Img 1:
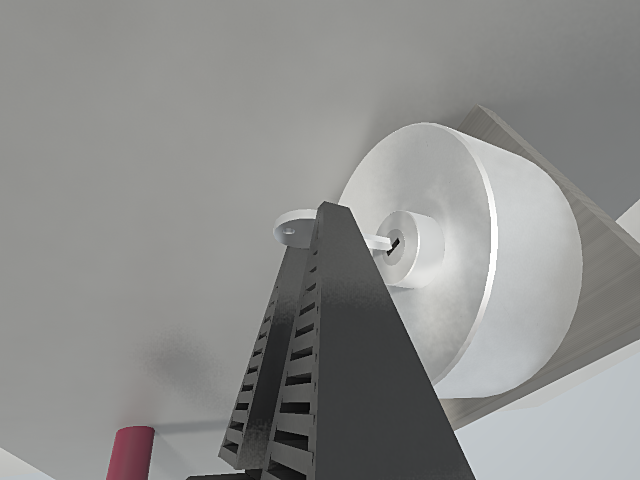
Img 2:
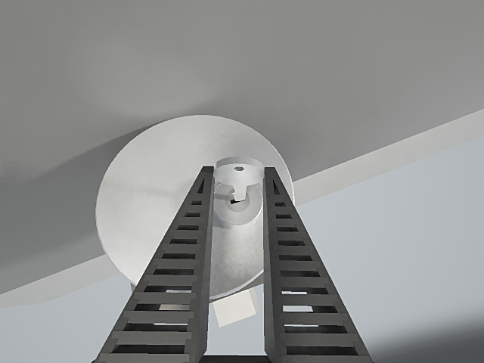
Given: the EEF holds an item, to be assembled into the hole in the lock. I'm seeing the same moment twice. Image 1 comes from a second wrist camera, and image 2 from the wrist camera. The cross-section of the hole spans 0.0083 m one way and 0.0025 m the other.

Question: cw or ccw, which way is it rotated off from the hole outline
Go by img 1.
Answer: cw
